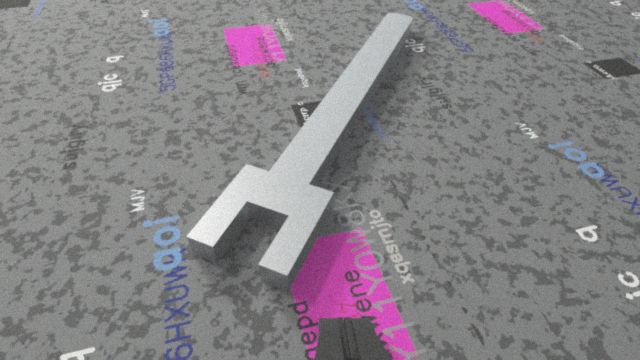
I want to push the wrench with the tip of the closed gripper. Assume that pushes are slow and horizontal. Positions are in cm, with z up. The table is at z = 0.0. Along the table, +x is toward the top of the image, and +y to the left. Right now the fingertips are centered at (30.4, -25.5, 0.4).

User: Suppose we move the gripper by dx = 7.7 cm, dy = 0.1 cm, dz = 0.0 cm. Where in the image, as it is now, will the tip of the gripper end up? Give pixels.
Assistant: (334, 151)

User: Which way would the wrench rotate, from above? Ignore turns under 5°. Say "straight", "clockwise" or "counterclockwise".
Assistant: straight
